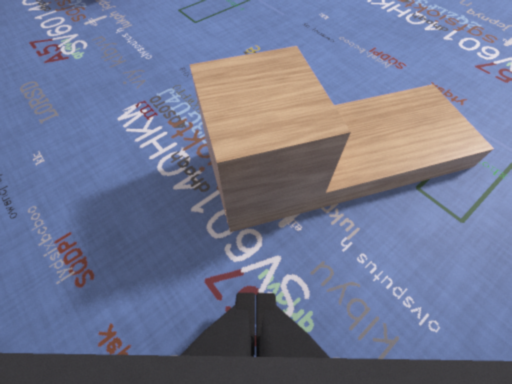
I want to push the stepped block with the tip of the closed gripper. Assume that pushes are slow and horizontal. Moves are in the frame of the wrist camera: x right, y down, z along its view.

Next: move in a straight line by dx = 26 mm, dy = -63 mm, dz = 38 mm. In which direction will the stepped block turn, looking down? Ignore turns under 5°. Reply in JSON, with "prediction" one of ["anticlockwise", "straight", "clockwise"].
{"prediction": "clockwise"}

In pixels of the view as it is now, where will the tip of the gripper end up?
[304, 159]
